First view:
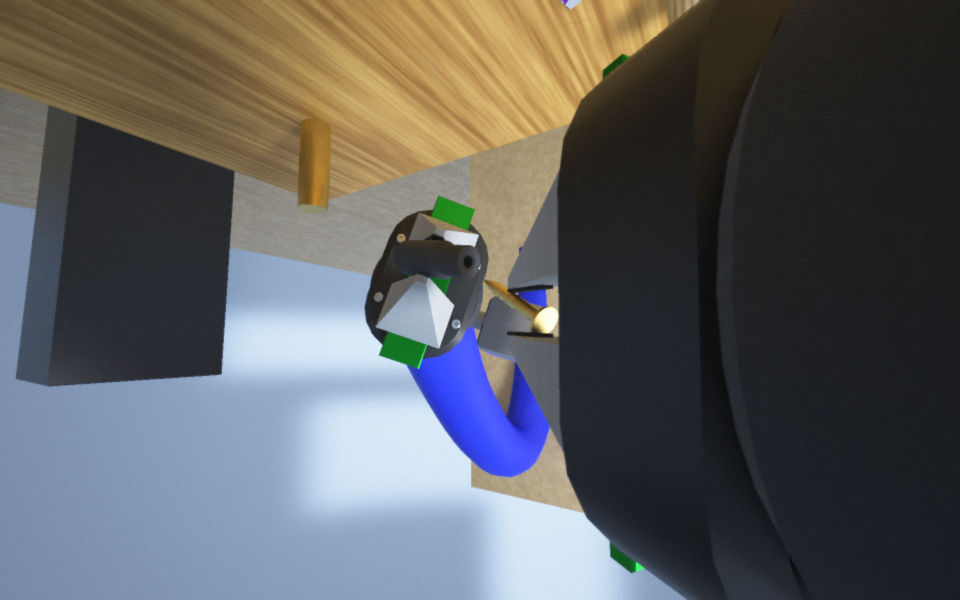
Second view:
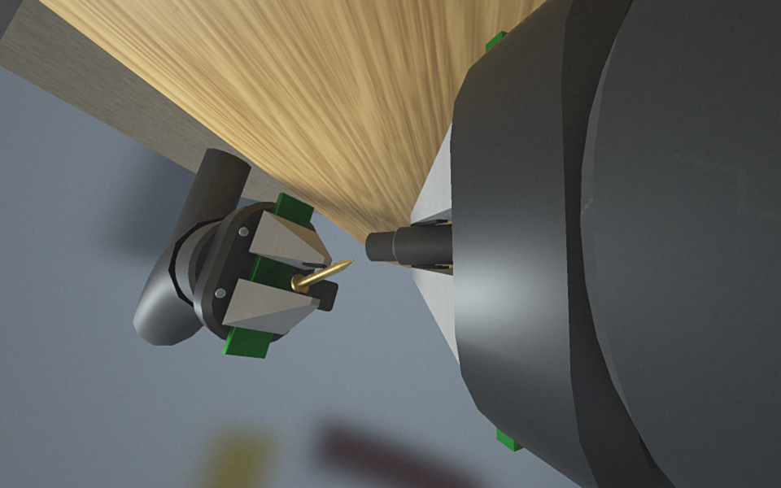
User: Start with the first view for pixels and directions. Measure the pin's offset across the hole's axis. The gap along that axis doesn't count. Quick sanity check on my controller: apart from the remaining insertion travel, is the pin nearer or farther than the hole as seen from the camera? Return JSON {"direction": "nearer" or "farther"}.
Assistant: {"direction": "farther"}
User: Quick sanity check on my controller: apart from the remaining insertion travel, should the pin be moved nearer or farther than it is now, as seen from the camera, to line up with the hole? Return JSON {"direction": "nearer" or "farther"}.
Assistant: {"direction": "nearer"}
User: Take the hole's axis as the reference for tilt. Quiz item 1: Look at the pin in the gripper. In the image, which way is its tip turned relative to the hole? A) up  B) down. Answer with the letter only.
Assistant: A
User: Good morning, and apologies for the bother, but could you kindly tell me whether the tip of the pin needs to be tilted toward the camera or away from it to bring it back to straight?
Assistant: Toward
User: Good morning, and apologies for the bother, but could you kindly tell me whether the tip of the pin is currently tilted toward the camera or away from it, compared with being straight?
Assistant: Away
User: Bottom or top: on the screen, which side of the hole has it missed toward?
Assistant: bottom
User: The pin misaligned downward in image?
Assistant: Yes
